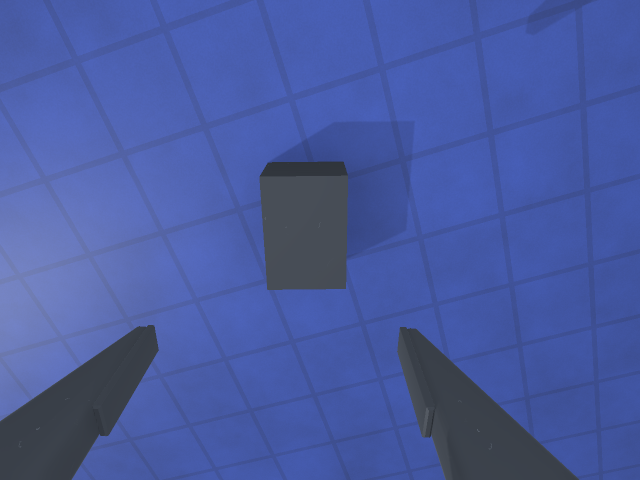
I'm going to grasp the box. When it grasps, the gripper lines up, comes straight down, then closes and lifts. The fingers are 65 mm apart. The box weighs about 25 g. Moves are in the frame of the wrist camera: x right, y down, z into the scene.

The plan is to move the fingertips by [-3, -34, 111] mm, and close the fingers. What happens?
It's held firmly, and lifts cleanly.

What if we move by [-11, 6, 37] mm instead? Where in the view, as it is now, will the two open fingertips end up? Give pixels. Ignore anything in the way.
[169, 329] and [347, 330]

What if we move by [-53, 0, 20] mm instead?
[17, 321] and [221, 323]

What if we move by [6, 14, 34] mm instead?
[212, 353] and [394, 355]

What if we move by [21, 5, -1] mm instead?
[234, 358] and [476, 359]

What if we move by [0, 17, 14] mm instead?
[176, 382] and [388, 383]

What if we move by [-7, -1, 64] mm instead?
[202, 299] and [352, 300]

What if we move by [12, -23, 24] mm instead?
[224, 249] and [420, 251]
